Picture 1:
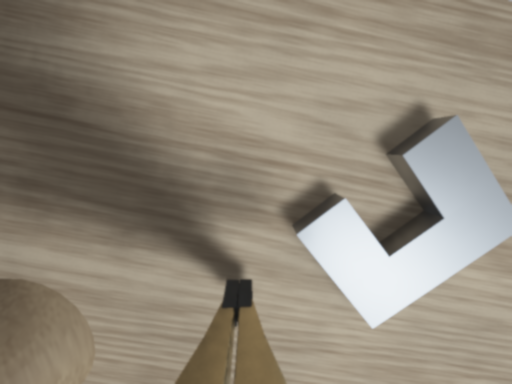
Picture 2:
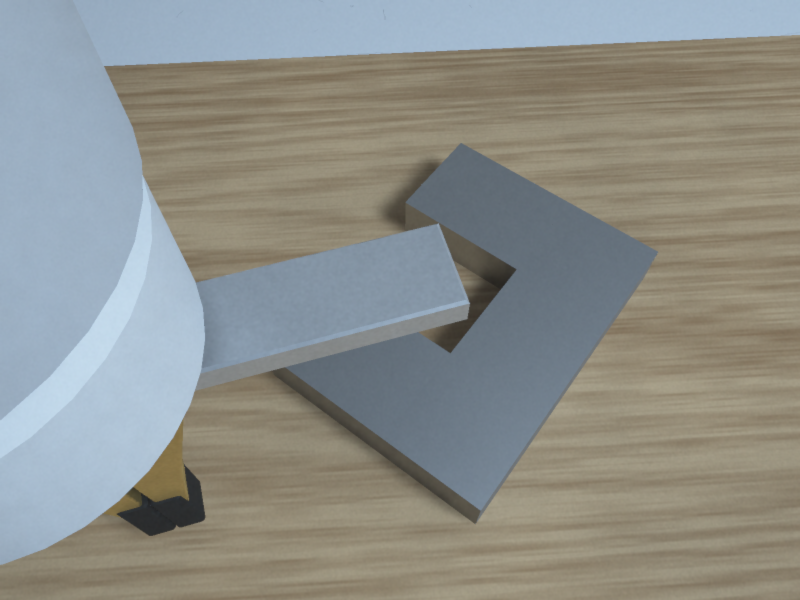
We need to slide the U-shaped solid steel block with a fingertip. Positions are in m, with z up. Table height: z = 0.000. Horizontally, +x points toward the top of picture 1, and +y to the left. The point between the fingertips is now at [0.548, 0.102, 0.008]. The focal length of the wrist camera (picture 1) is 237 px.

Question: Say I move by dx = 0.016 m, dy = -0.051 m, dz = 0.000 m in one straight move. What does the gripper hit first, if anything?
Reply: The U-shaped solid steel block
